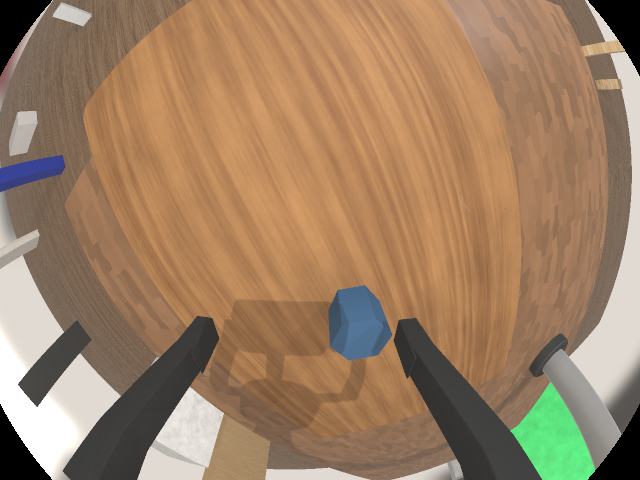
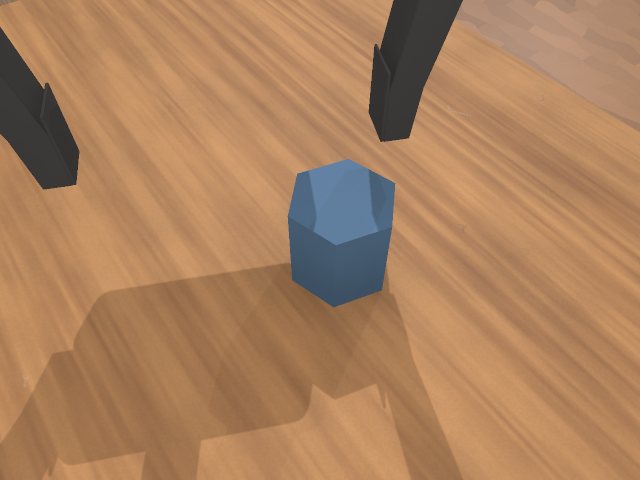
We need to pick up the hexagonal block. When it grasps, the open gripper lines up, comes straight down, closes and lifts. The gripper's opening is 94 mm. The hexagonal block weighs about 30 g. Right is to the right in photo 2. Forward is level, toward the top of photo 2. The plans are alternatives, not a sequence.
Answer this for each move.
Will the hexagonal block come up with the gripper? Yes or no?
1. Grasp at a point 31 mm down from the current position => No
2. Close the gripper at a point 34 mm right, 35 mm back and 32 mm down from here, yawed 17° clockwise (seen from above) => No
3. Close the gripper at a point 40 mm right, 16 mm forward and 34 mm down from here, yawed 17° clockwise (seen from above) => No
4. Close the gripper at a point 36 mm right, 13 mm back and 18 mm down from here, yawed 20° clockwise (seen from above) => Yes
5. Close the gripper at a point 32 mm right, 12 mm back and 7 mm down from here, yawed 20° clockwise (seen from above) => No
